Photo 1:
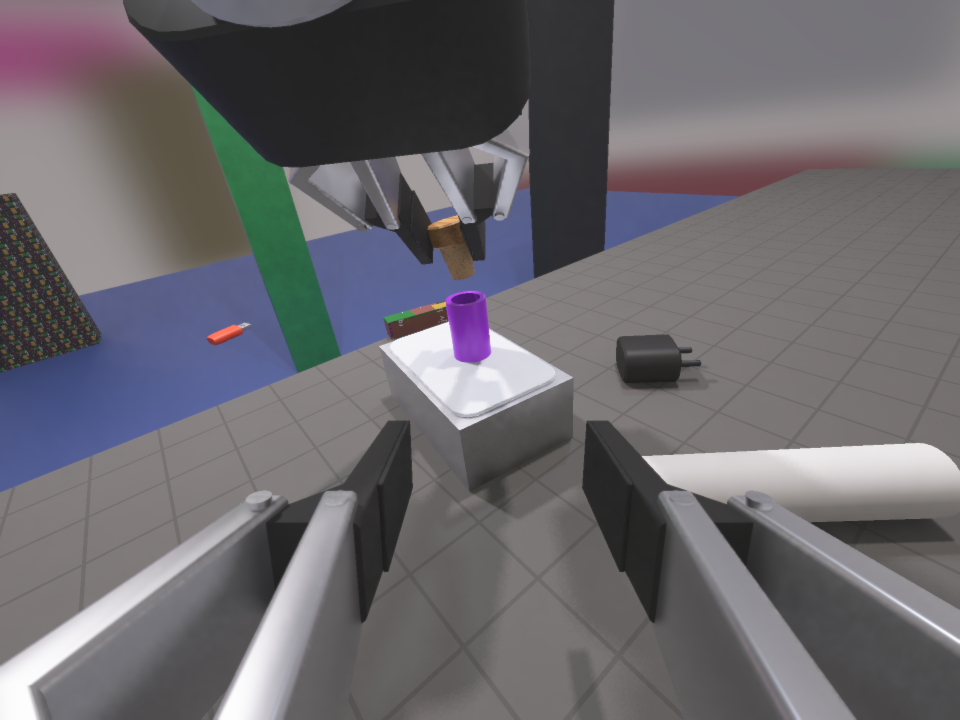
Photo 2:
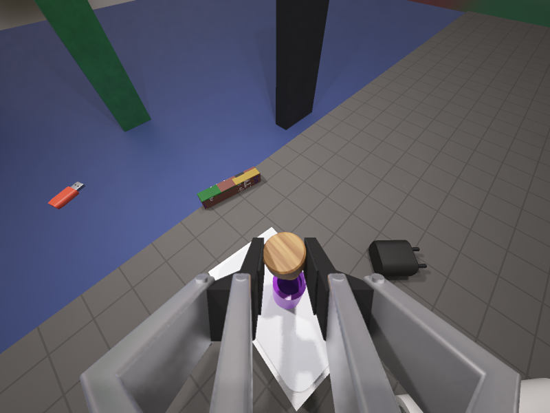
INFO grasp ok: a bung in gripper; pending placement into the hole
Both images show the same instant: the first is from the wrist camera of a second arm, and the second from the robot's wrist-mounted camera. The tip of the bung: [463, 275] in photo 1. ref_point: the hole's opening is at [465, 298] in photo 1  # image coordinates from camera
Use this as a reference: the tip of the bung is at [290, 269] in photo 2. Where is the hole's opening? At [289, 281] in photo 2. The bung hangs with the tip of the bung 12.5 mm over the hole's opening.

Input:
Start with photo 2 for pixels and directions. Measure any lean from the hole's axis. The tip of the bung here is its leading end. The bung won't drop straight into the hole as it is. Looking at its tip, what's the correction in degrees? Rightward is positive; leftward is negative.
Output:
-9.5°

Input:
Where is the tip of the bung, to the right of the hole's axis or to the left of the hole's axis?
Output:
left

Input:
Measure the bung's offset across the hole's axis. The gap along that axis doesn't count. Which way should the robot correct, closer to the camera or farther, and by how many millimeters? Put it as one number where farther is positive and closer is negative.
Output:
-4.5 mm
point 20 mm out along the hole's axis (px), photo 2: [291, 273]
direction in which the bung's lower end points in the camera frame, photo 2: [0.17, 0.55, 0.82]
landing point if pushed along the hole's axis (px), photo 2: [289, 275]
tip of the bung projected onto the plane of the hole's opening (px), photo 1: [466, 295]

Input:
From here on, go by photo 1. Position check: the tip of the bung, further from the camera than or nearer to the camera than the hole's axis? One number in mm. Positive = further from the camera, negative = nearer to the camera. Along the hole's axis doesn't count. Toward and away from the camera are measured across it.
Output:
4.6
